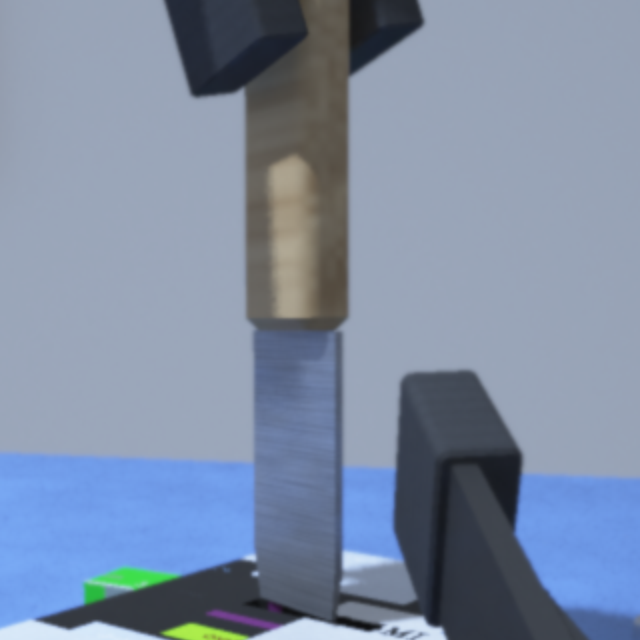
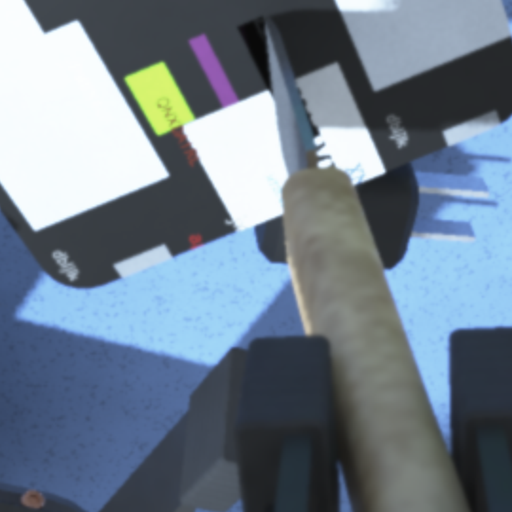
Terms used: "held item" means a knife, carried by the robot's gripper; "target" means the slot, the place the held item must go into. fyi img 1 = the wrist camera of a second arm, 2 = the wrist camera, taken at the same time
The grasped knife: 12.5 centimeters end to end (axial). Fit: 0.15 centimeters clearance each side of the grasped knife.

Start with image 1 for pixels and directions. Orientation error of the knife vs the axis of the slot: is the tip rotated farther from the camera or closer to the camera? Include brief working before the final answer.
If it were straight, the knife would be seen about 74° from end-on
It's seen about 77° from end-on
Its tail end leans 77 - 74 = 3° farther from the camera, so its tip points closer to the camera
So: Closer

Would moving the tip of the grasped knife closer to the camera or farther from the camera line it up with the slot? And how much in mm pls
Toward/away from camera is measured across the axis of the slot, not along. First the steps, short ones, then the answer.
Image 1: tip at (296, 608), slot at (311, 614)
Image 2: tip at (273, 72), slot at (279, 83)
Let g be the gap along the axis, d the offset away from image 1's camera, and s the offset to the right in image 1
s ≈ -2.3 mm
In image 1 it looks 0.9 mm out along the axis: 0.96 g + 0.28 d = 0.9
In image 2 it looks -2.1 mm out along the axis: 0.5 g - 0.64 d + 0.58 s = -2.1
Solving: g = 0.5 mm, d = 1.6 mm
So: Closer, 1.6 mm

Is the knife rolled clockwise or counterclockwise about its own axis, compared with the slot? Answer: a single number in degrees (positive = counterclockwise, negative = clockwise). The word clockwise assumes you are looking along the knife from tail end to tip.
-18
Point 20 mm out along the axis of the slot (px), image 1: (310, 490)
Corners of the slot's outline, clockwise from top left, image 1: (241, 604), (258, 598), (386, 625), (369, 632)
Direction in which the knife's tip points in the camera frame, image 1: [0.01, 1.00, 0.06]
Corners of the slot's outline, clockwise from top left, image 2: (236, 26), (262, 15), (319, 136), (295, 146)
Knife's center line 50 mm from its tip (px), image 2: (324, 240)
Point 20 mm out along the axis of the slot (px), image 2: (294, 147)
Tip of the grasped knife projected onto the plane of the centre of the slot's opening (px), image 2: (272, 70)
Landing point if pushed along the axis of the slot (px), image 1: (296, 611)

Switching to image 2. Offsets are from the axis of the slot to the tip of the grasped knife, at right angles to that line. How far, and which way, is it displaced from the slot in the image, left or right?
0.6 mm left

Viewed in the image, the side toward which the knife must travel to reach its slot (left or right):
Right

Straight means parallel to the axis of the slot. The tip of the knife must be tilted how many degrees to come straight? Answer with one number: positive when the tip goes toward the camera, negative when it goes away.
+2°

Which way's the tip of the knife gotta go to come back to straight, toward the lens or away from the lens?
Toward
